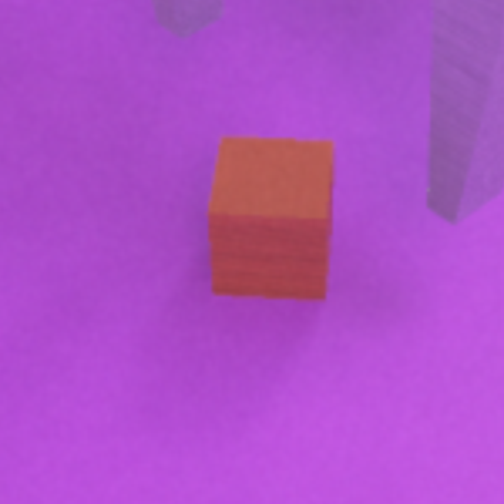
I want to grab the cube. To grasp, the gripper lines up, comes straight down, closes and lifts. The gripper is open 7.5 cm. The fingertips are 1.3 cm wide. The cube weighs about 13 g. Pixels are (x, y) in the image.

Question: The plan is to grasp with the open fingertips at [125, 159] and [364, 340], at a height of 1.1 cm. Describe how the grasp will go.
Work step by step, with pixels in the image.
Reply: Way in: clear.
The fingers overlap it by 1.3 cm from their tips.
They meet a corner or a slope.
That's too steep for friction to hold.
Answer: It slips out as the fingers close.
